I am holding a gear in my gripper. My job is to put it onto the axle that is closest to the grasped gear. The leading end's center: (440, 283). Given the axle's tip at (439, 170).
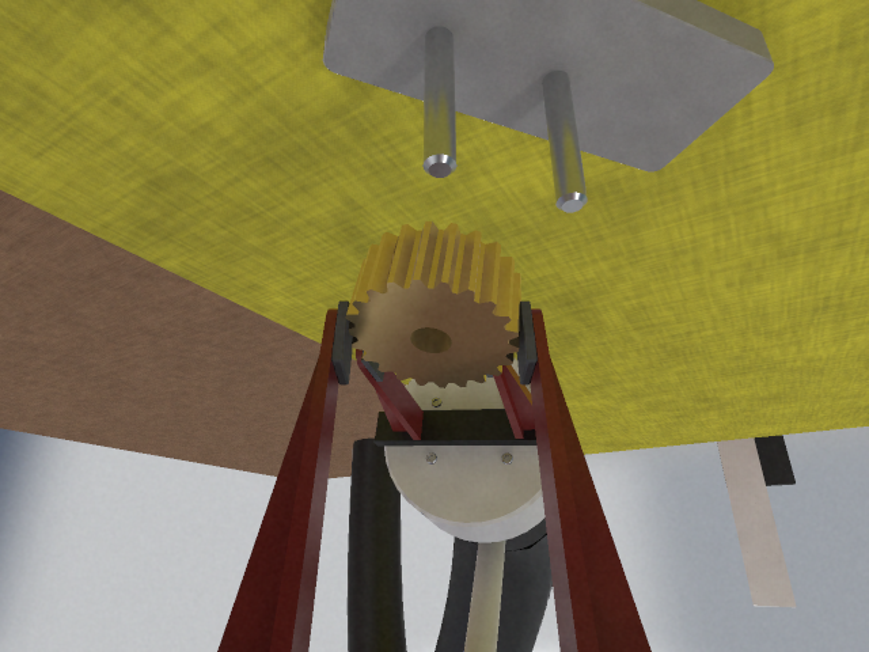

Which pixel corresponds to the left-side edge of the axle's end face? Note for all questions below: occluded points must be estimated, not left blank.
(428, 170)
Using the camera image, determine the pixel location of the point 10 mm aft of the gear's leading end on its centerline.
(435, 314)
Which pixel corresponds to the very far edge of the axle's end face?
(439, 178)
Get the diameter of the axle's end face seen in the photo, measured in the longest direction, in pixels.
23
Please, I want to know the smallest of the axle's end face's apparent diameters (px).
16
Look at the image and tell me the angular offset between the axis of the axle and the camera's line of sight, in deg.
49
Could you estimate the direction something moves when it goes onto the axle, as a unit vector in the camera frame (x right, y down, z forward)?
[0.00, -0.91, 0.41]
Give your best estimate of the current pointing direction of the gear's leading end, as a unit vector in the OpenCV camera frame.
[0.13, -0.78, 0.62]
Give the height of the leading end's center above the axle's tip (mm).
34.4
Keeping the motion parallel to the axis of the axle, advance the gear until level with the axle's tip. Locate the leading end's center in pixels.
(440, 174)
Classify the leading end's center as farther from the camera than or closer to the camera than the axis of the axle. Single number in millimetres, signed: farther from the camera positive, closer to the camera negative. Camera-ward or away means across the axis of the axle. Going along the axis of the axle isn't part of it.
1.6
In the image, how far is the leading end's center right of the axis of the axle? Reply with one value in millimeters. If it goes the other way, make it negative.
0.1
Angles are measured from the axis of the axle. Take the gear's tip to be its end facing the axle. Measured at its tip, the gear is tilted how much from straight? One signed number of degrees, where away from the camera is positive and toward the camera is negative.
+14°
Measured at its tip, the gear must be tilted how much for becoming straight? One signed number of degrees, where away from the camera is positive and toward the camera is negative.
-14°
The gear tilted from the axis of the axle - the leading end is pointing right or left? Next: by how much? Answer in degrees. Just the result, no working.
7° right
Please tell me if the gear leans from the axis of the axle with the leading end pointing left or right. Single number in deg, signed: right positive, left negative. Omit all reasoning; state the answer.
7
